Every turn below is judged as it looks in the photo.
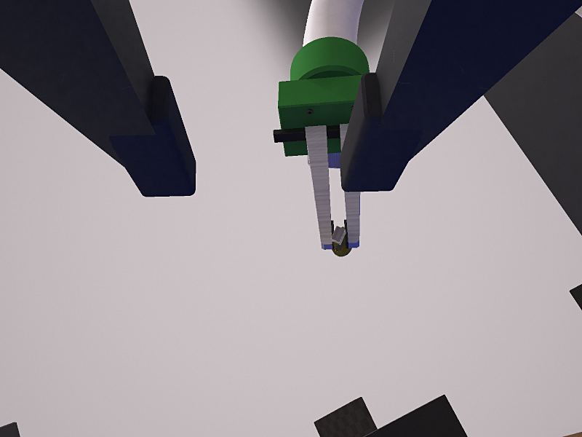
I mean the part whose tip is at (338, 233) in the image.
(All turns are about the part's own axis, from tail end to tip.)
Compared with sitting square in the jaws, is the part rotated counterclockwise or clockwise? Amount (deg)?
27° clockwise
